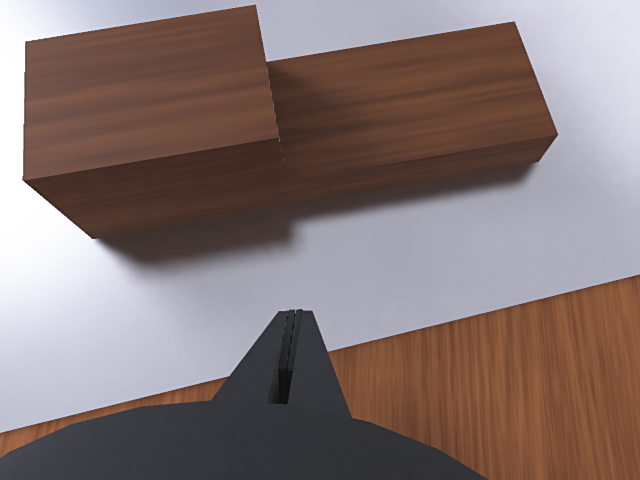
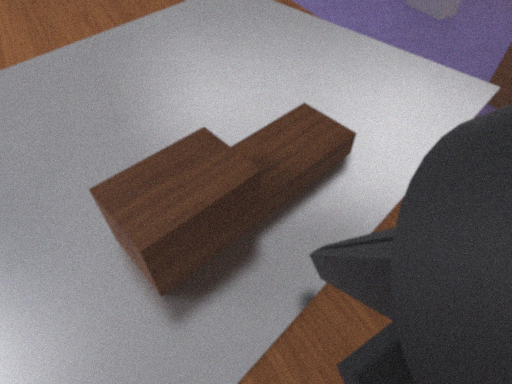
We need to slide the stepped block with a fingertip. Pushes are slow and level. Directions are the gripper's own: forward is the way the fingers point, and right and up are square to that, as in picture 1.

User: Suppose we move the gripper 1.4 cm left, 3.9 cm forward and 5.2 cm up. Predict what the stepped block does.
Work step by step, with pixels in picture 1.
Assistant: The push goes from (296, 329) to (252, 121).
In picture 1, it goes mostly up.
The center of mass is at (254, 123). Projected to the push's height, it's at (253, 119).
The push's line passes through the center of mass.
Pushing up, through the center of mass, slides it with almost no turn.
Answer: It slides along with almost no turn.
